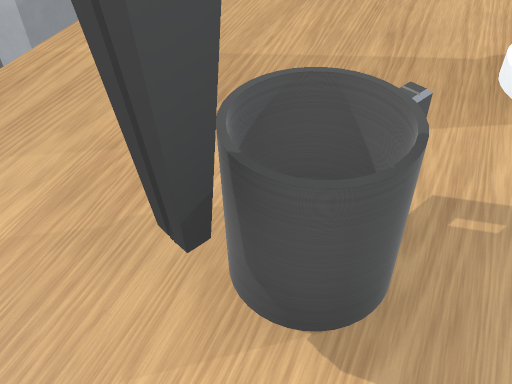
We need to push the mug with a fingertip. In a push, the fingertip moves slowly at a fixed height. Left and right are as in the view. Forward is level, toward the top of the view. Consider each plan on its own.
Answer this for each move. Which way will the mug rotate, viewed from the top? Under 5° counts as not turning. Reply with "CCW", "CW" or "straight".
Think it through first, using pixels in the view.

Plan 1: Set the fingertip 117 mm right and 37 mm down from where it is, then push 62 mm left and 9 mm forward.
Center of mass: (323, 201)
Path: (496, 295) to (335, 279)
Looking along the push, its line passes 21 mm left of the center of mass.
Pushing on the left turns it clockwise.
Answer: CW

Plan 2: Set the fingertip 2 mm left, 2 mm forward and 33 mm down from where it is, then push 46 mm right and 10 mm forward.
Center of mass: (323, 201)
Path: (190, 290) to (306, 267)
Looking along the push, its line passes 17 mm right of the center of mass.
Pushing on the right turns it counterclockwise.
Answer: CCW

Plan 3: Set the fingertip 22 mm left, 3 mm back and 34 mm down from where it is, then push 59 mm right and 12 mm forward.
Center of mass: (323, 201)
Path: (138, 303) to (290, 276)
Looking along the push, its line passes 20 mm right of the center of mass.
Pushing on the right turns it counterclockwise.
Answer: CCW
